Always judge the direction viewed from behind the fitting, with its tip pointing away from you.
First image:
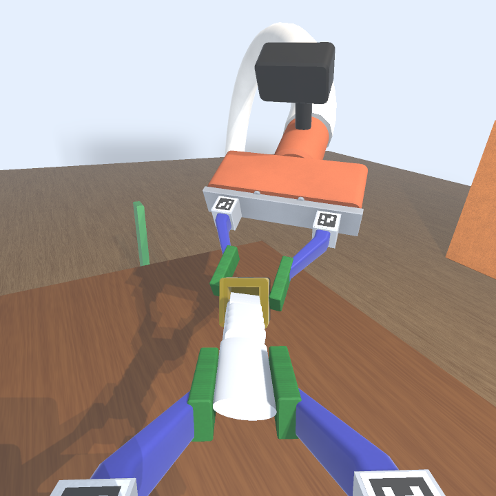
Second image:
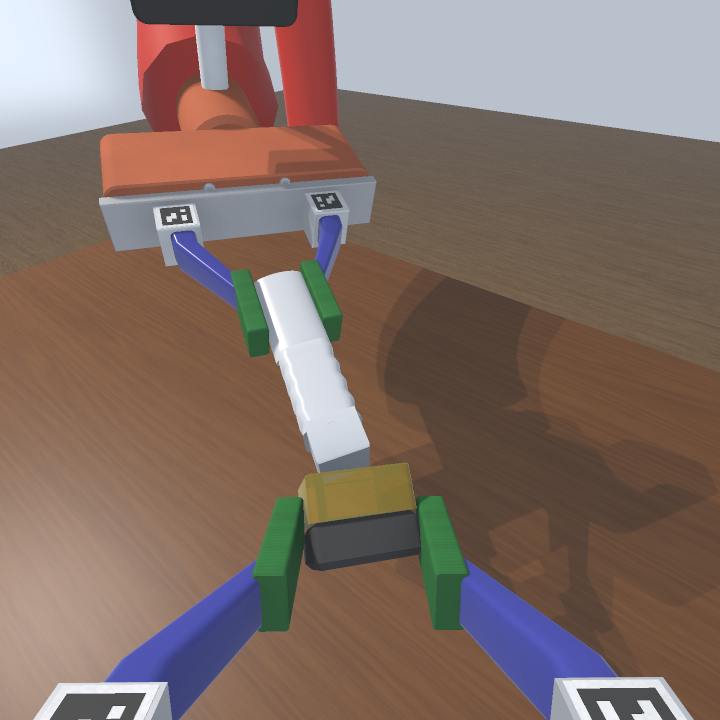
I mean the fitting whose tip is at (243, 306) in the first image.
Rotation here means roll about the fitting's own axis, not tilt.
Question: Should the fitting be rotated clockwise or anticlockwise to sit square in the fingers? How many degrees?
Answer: 8.8° anticlockwise
